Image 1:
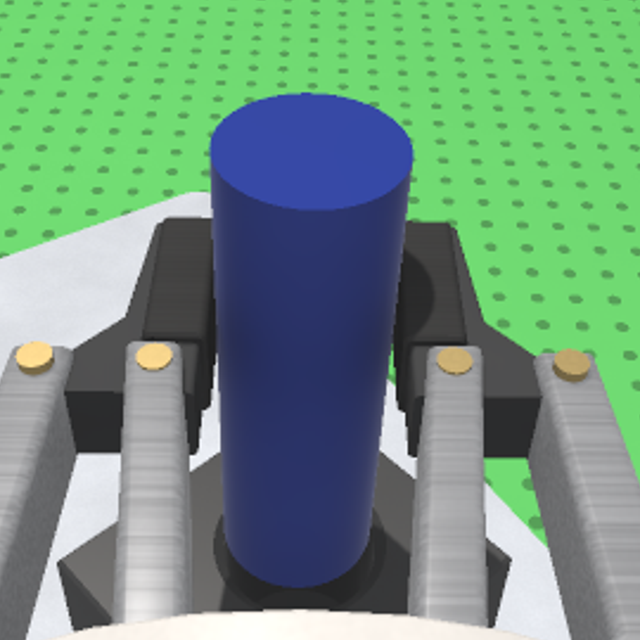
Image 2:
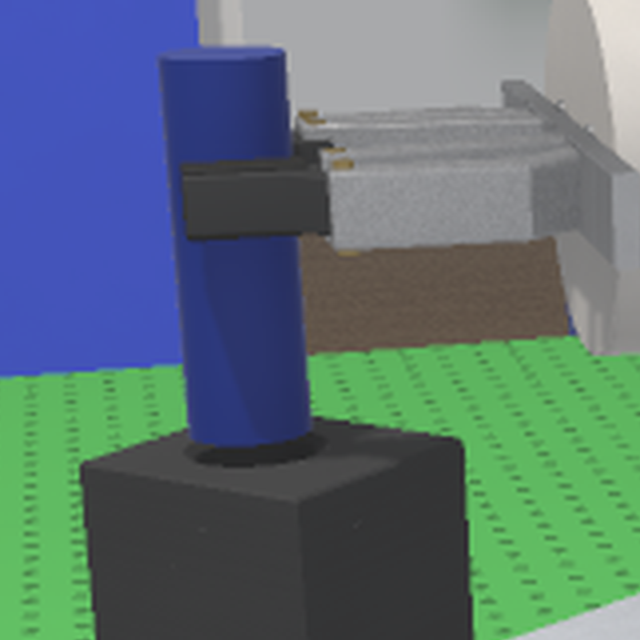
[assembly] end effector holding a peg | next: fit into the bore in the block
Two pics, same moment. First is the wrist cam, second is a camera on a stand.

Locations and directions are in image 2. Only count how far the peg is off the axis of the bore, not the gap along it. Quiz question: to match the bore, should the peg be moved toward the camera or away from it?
Away from it
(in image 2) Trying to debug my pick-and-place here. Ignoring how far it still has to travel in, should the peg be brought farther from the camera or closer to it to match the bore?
Farther
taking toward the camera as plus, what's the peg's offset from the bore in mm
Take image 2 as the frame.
+0.7 mm
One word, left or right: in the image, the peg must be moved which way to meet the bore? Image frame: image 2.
right
